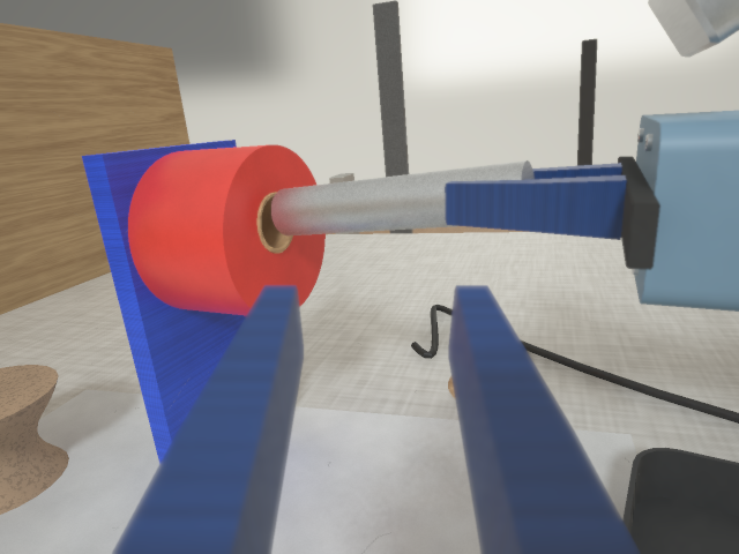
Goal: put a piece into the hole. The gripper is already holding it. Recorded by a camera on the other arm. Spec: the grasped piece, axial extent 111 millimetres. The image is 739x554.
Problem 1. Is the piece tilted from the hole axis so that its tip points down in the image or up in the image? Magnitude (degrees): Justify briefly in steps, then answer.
Tip at (286, 212)
50 mm back along its center line: (380, 204)
If it were straight, that would be at (385, 212)
The difference has a component of 7.5 px up in the image
At about 2.41 px/mm, that's 7.5 / 2.41 = 3.1 mm
Its rear end leans asin(3.1 / 50) = 4° that way, so its tip points down in the image
=> Down, 4°
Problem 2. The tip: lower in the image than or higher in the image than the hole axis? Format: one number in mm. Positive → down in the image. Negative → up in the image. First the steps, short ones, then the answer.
Tip at (286, 212), hole at (278, 223)
Gap along the axis ≈ 7.0 mm
Pushed straight in, it lands at (274, 212)
Its miss has a component of 10.6 px up in the image
Scale that way ≈ 2.13 px/mm
Offset = 10.6 / 2.13 = 5.0 mm
=> -5.0
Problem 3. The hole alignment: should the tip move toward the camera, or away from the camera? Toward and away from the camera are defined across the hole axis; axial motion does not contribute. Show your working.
Tip at (286, 212), hole at (278, 223)
Gap along the axis ≈ 7.0 mm
Pushed straight in, it lands at (274, 212)
Its miss has a component of 3.3 px toward the camera
Scale that way ≈ 1.26 px/mm
Offset = 3.3 / 1.26 = 2.6 mm
=> Away
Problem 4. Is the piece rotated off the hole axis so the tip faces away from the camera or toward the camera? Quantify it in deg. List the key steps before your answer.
Tip at (286, 212)
50 mm back along its center line: (380, 204)
If it were straight, that would be at (385, 212)
The difference has a component of 4.4 px toward the camera
At about 0.97 px/mm, that's 4.4 / 0.97 = 4.5 mm
Its rear end leans asin(4.5 / 50) = 5° that way, so its tip points away from the camera
=> Away, 5°
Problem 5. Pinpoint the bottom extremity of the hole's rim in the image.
(278, 248)
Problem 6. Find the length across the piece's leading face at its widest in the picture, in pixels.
47 px
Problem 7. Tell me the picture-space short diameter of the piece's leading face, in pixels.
30 px
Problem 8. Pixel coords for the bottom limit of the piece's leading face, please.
(288, 235)
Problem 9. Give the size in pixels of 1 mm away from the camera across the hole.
1.2
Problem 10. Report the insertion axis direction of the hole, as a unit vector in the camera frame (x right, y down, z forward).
[-0.91, -0.05, 0.41]
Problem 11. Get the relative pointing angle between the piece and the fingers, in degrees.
8°
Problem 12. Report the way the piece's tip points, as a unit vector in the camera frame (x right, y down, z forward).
[-0.87, 0.00, 0.50]
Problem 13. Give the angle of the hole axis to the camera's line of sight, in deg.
54°
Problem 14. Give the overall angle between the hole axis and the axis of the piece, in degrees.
6°
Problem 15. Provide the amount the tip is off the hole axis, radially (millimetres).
5.6 mm
